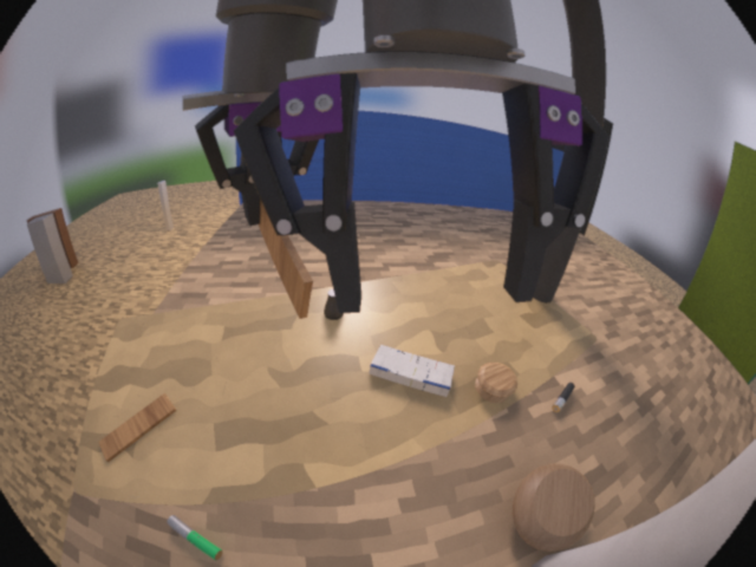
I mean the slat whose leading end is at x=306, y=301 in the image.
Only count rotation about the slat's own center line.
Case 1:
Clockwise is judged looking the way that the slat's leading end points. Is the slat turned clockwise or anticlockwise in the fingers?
anticlockwise

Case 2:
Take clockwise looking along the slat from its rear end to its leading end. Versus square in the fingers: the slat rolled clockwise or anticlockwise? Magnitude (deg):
5° anticlockwise
